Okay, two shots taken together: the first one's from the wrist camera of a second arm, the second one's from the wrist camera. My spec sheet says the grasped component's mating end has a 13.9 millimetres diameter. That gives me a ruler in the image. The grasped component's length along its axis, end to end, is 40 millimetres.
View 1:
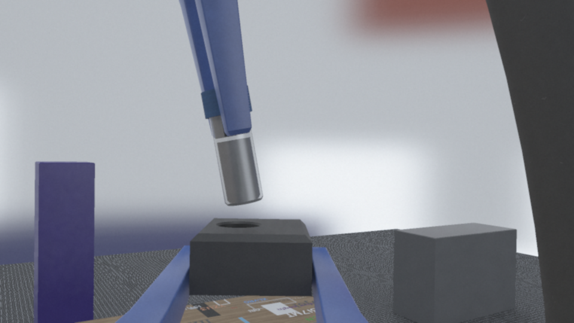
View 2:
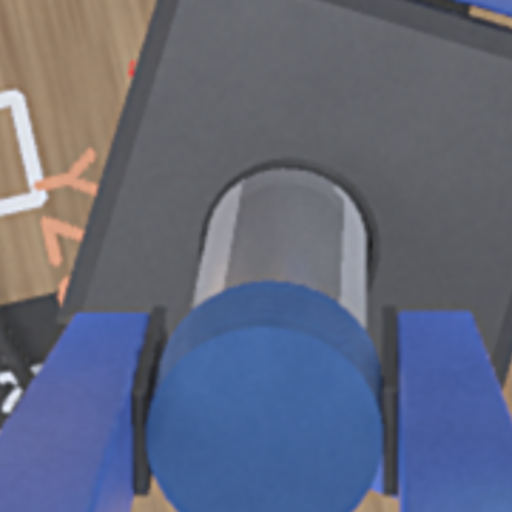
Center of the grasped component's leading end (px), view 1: (244, 202)
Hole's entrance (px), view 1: (239, 224)
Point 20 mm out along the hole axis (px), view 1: (239, 168)
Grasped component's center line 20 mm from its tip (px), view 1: (234, 146)
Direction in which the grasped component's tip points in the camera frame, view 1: [0.17, 0.98, 0.06]
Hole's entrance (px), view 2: (290, 248)
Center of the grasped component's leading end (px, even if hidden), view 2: (286, 240)
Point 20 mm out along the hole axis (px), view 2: (282, 286)
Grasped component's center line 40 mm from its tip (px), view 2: (264, 436)
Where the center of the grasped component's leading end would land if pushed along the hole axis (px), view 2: (289, 227)
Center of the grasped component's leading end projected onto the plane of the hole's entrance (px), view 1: (244, 224)
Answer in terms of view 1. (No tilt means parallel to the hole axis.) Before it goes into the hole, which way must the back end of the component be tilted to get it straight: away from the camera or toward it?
The back end must be tilted 2° away from the camera.
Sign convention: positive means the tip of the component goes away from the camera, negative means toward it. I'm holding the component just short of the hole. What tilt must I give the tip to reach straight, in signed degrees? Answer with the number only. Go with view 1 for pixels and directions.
-2
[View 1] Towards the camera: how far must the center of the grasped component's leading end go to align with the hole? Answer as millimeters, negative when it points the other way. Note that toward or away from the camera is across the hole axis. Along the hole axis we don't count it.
+0.5
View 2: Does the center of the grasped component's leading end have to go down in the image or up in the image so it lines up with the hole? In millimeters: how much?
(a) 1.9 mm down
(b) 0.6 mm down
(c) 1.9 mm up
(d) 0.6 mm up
a
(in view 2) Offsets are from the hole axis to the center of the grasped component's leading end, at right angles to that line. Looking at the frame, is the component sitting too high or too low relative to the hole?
Too high
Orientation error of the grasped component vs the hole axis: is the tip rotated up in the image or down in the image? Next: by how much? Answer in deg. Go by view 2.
Up, 11°
